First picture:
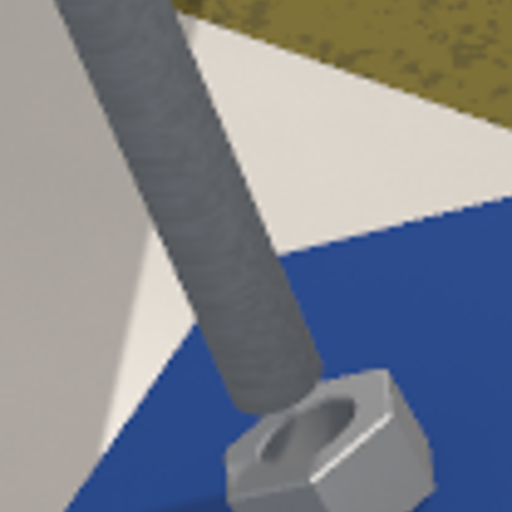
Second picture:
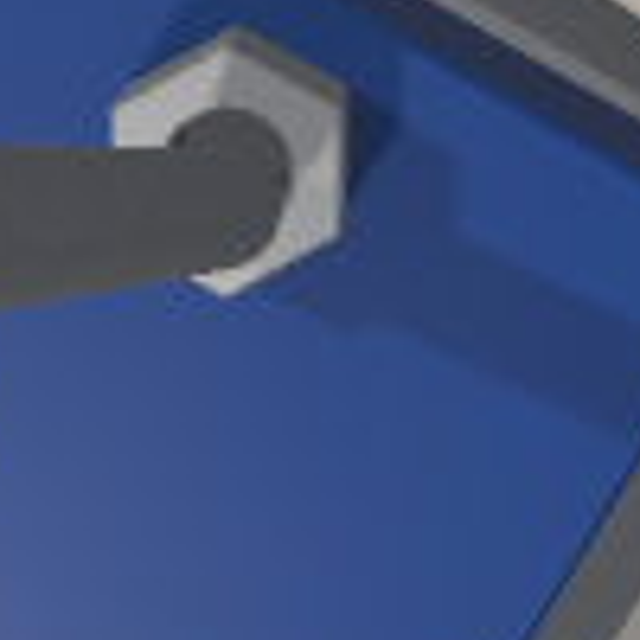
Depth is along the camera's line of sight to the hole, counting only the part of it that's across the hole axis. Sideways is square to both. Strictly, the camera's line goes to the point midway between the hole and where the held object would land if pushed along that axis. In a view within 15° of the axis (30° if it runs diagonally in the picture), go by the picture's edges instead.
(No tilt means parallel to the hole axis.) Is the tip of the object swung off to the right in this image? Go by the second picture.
Yes.
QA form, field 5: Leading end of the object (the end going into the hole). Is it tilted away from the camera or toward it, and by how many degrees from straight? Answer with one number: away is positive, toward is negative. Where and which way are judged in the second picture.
10.3°
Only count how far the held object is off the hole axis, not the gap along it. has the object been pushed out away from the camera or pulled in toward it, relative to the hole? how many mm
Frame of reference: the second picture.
pushed out away from the camera, 1.3 mm
